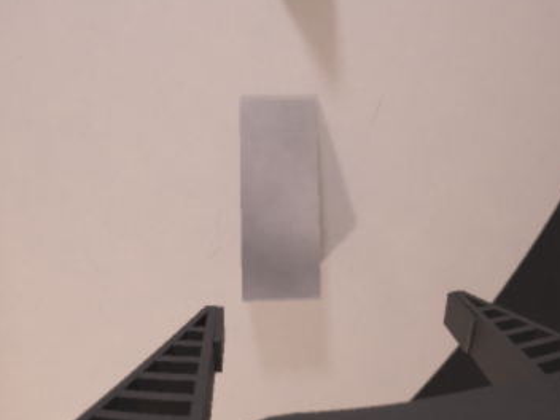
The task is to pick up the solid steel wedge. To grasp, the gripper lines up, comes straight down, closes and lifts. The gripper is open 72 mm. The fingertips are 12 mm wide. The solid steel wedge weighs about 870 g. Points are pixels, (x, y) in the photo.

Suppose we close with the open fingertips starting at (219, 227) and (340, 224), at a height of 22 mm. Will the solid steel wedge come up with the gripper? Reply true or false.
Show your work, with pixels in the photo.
Way in: clear.
The fingers overlap it by 7 mm from their tips.
Width at the pads: 45 mm
Once gripped, the pads press on it head-on.
Weight: about 870 g
Center of mass: (278, 222), 0 mm horizontally from the middle of where it's gripped
The pads can hold that.
Answer: true
